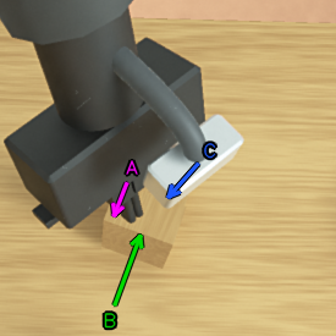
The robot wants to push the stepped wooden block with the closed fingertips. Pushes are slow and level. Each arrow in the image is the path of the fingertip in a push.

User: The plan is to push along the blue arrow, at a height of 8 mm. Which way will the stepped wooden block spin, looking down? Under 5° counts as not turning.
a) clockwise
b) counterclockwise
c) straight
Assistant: c
